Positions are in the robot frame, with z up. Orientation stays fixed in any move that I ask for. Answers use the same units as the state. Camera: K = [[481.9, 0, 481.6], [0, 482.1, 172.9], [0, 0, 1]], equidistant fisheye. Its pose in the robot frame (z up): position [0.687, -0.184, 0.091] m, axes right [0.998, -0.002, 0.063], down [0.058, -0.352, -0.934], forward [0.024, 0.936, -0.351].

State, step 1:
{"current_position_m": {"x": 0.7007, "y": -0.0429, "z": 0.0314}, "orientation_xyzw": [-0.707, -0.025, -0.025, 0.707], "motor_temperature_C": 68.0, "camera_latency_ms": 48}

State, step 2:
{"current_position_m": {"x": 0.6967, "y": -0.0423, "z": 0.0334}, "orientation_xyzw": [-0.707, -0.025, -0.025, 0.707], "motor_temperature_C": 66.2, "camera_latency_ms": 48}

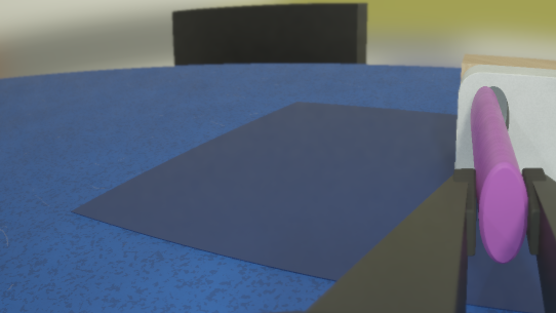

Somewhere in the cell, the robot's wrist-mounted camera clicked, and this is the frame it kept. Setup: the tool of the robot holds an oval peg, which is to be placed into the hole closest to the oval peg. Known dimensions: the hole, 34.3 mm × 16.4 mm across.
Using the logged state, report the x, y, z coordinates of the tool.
{"x": 0.6967, "y": -0.0423, "z": 0.0334}

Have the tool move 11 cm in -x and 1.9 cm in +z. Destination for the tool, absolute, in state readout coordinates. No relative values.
{"x": 0.5867, "y": -0.0423, "z": 0.0524}

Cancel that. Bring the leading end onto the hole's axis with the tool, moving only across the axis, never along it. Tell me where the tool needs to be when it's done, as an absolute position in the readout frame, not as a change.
{"x": 0.7000, "y": -0.0423, "z": 0.0311}
